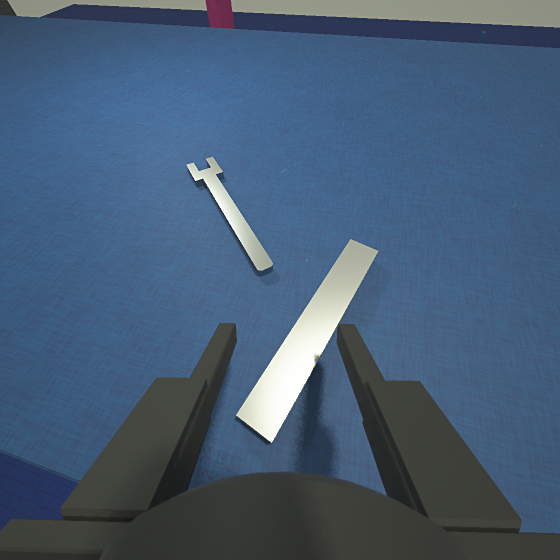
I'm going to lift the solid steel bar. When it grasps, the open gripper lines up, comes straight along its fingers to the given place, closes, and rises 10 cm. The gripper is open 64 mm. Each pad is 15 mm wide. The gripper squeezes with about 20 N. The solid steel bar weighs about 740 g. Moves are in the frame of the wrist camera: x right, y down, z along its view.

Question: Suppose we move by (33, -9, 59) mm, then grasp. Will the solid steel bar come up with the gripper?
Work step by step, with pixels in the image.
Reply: Open fingertips: (286, 308) and (360, 309)
Their height above the table: 16 mm
Way in: clear.
The fingers overlap it by 10 mm from their tips.
They meet a corner or a slope.
That's too steep for friction to hold.
Answer: No
